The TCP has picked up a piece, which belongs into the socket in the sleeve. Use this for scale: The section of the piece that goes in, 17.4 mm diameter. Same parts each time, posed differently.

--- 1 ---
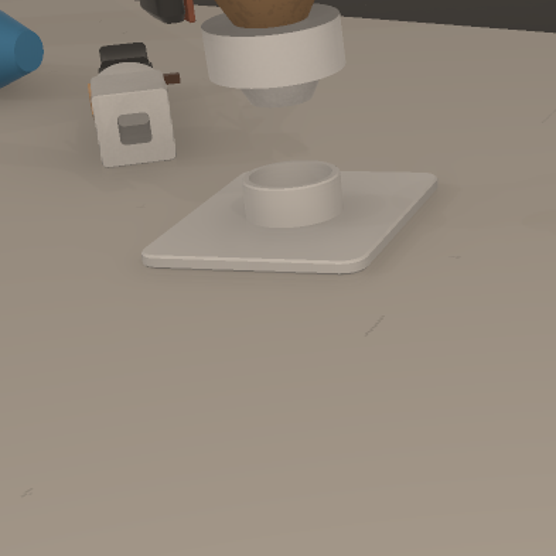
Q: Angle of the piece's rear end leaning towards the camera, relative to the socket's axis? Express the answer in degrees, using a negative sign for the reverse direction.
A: 2
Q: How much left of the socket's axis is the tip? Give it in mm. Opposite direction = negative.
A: 0
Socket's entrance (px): (290, 174)
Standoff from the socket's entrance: 17 mm

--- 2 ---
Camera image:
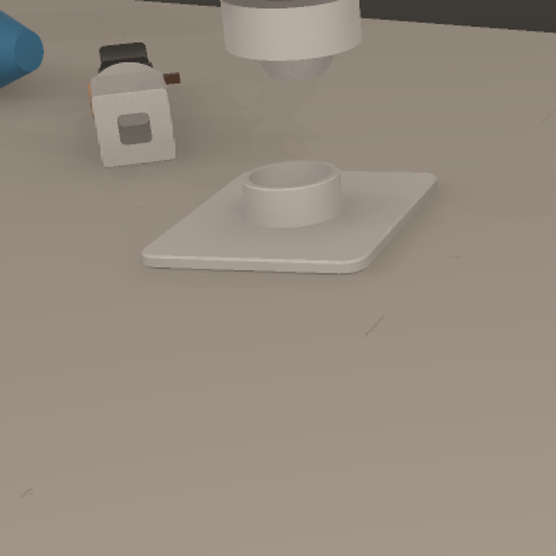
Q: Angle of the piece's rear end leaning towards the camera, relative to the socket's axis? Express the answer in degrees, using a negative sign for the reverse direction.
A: 3
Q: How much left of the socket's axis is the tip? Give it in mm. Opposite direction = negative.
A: -4
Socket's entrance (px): (290, 174)
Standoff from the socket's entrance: 22 mm

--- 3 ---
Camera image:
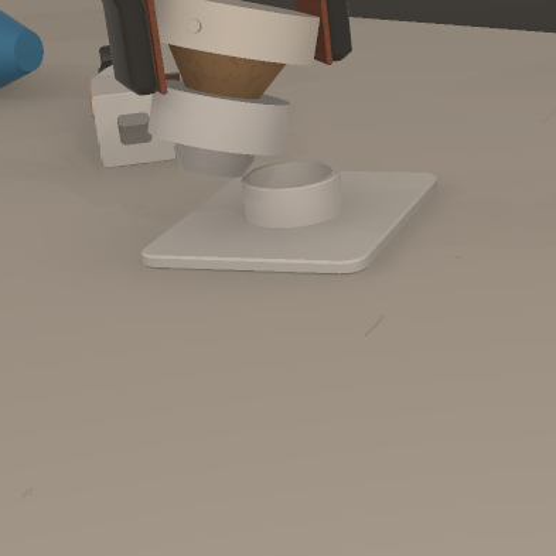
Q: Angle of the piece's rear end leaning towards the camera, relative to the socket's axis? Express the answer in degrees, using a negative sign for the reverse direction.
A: -8
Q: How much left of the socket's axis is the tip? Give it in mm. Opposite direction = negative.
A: 17
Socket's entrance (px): (290, 174)
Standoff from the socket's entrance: 2 mm

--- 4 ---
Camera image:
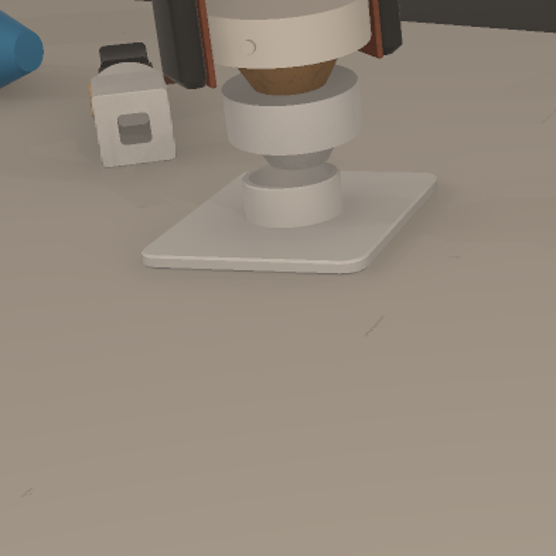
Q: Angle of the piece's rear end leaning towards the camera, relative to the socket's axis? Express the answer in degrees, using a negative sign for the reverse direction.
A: 5
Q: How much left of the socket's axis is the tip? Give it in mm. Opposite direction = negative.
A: -2
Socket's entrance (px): (290, 174)
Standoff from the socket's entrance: 3 mm

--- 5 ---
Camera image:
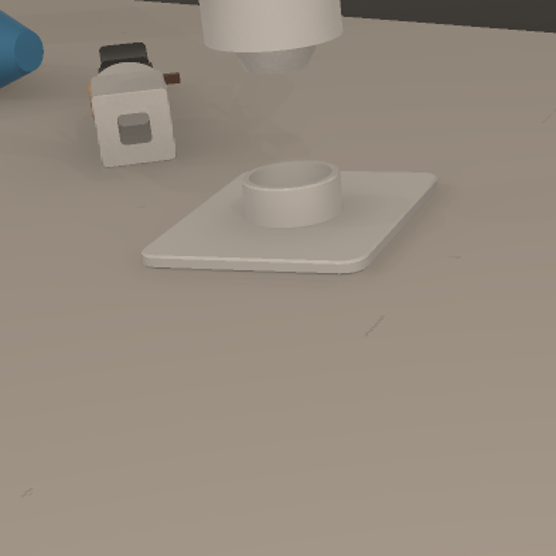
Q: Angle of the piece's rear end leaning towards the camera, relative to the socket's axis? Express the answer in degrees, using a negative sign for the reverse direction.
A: 0
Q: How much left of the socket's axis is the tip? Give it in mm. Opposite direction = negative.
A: 0
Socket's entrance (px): (290, 174)
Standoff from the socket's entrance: 24 mm

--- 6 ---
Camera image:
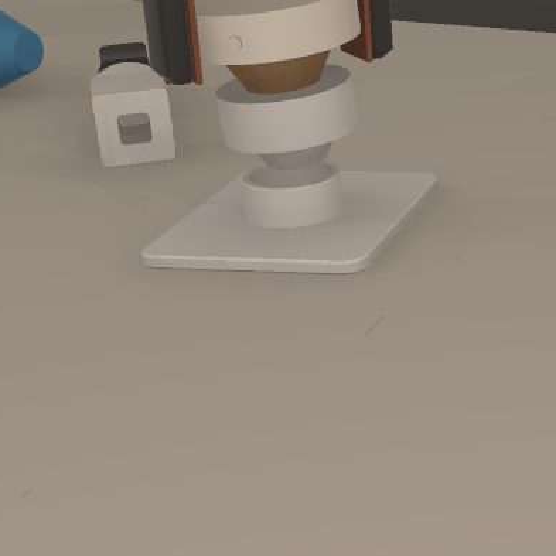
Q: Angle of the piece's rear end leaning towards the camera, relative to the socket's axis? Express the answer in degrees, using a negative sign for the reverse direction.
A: 1
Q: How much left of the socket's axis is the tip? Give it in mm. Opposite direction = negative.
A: -2
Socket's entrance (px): (290, 174)
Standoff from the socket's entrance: 3 mm

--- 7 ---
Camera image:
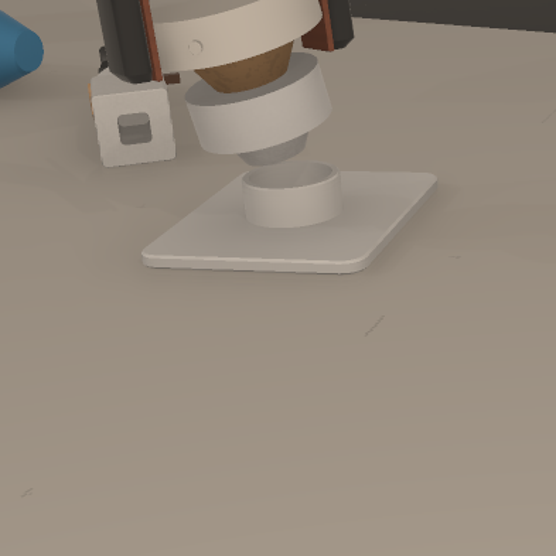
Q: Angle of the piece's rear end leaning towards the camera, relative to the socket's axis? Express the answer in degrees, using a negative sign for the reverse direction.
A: 4
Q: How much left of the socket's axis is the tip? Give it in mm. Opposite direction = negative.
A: 3
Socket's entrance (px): (290, 174)
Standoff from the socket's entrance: 6 mm

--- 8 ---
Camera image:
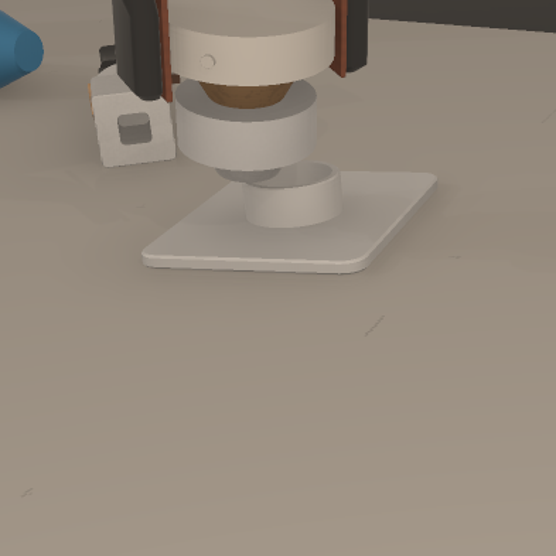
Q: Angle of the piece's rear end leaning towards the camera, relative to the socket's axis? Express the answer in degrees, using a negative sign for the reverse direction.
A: 9
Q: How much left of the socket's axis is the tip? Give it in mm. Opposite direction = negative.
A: 9
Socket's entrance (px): (290, 174)
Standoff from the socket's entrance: 4 mm
